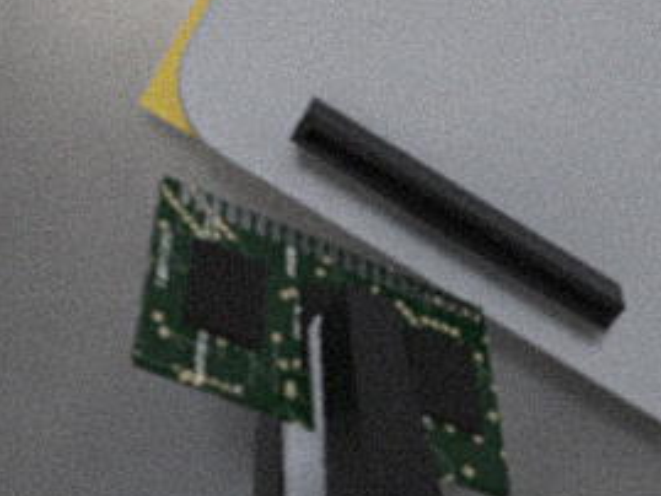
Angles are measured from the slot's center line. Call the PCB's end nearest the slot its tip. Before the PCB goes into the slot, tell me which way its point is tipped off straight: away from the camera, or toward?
Toward
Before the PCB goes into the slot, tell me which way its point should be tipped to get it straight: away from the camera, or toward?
Away
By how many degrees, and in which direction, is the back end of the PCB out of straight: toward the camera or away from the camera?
15.4°, away from the camera
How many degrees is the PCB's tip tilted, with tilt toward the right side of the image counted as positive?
-8.6°
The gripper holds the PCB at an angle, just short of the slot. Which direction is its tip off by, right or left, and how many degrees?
Left, 8.6 degrees
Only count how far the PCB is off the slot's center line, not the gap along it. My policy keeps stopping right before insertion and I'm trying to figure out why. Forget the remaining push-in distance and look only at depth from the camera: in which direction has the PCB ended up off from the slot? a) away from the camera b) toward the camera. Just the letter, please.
a
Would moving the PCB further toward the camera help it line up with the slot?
Yes
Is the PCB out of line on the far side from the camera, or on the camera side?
On the far side from the camera, 3.3 mm.
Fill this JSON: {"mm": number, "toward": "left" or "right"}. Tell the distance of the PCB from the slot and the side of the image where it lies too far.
{"mm": 15.8, "toward": "left"}
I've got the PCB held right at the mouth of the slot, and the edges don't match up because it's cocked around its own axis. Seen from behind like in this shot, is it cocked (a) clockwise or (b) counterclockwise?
b
